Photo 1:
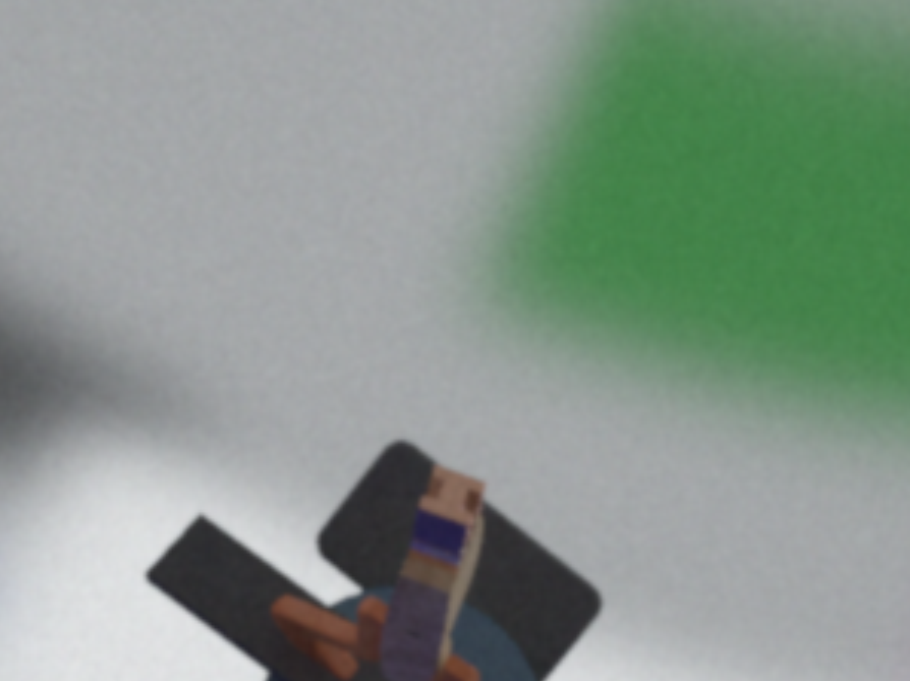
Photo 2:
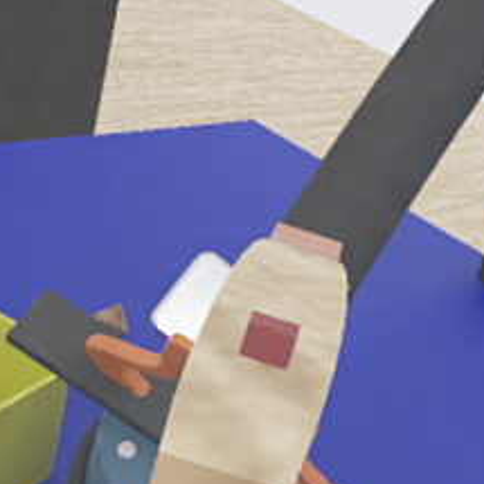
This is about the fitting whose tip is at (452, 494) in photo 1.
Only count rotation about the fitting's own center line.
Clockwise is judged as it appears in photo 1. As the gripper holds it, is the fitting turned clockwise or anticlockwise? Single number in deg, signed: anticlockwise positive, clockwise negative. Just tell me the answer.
16

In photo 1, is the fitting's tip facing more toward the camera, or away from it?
toward

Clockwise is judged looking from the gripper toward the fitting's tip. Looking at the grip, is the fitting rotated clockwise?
yes

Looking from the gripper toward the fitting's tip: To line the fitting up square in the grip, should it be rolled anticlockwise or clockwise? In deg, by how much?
anticlockwise, 16 deg
